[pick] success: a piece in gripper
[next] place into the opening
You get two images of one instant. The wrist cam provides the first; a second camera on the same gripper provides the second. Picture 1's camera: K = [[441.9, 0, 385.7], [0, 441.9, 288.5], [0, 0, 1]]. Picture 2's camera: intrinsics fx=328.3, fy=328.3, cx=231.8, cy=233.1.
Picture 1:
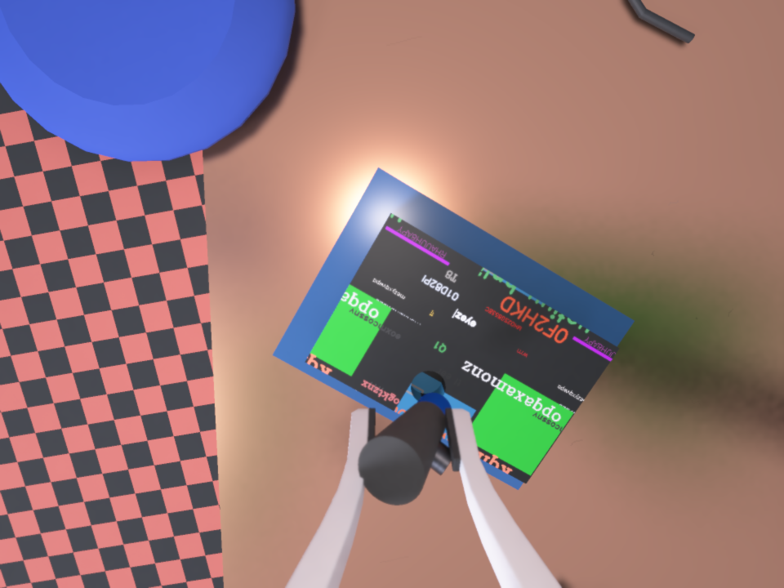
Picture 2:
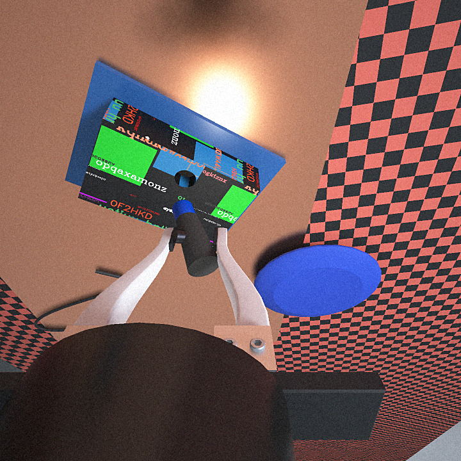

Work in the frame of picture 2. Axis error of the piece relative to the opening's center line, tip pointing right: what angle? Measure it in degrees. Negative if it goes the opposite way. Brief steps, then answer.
Tip at (181, 207)
30 mm back along its center line: (197, 248)
If it were straight, that would be at (175, 249)
The difference has a component of 21.6 px right
At about 2.04 px/mm, that's 21.6 / 2.04 = 10.6 mm
Its tail end leans asin(10.6 / 30) = 21° that way, so its tip points left
=> -21
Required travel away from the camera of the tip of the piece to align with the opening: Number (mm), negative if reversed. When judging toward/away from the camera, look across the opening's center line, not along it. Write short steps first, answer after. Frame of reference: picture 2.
Picture 2: tip at (181, 207), opening at (185, 178)
Picture 1: tip at (434, 409), opening at (428, 387)
Let g be the gap along the axis, d the offset away from picture 2's camera, and s the offset to the right in picture 2
s ≈ 0.4 mm
In picture 2 it looks 15.4 mm out along the axis: 0.63 g + 0.78 d = 15.4
In picture 1 it looks 7.0 mm out along the axis: 0.38 g - 0.83 d - 0.42 s = 7.0
Solving: g = 22.4 mm, d = 1.6 mm
=> -1.6
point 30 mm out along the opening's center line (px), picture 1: (437, 425)
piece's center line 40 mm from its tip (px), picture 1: (392, 467)
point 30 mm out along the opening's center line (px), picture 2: (179, 214)
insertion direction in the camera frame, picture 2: [0.00, -0.74, 0.67]
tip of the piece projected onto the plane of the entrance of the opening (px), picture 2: (185, 181)
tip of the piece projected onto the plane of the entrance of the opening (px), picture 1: (428, 383)
